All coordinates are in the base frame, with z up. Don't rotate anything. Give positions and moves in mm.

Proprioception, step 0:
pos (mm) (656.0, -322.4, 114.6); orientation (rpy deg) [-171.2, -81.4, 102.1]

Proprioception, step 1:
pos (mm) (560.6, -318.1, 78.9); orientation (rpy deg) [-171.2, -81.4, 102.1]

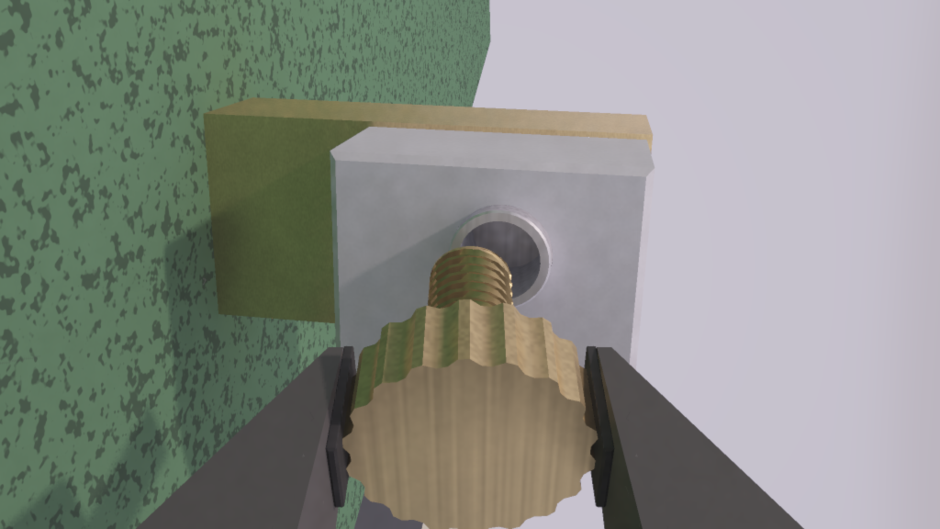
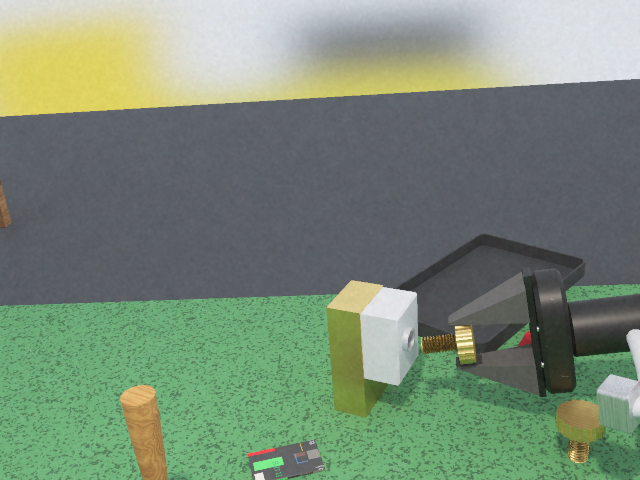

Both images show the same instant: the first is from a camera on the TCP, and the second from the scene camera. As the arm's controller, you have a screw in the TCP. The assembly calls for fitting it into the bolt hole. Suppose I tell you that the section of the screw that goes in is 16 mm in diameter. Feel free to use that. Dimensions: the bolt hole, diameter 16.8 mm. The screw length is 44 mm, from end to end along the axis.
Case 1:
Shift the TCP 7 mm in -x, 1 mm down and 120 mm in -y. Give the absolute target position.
(553.6, -438.1, 77.9)
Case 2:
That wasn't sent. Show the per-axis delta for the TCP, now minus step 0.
(-95.4, 4.3, -35.7)
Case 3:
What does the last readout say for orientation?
[-171.2, -81.4, 102.1]
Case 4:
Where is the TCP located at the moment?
(560.6, -318.1, 78.9)
